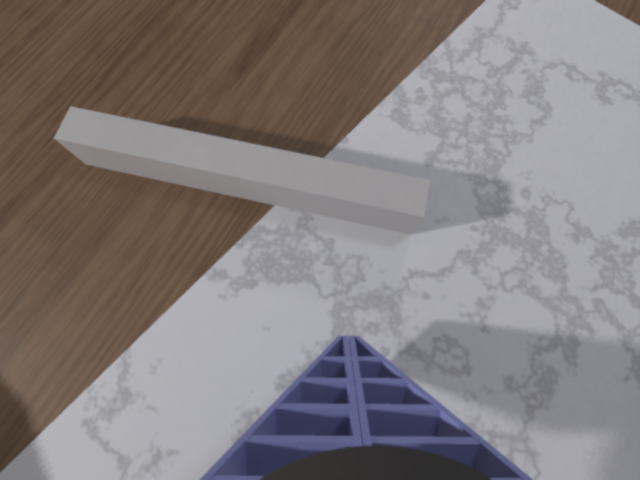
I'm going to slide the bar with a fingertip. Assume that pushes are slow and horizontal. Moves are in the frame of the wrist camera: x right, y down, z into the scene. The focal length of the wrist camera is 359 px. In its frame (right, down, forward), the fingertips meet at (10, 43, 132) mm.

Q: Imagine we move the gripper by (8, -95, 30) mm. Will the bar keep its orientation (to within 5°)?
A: No

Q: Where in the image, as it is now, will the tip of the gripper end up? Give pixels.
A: (360, 124)

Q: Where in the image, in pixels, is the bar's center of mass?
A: (243, 171)

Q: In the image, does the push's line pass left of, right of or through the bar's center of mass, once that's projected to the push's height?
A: Right of it

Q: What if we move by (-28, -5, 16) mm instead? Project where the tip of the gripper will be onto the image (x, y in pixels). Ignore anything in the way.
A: (277, 332)
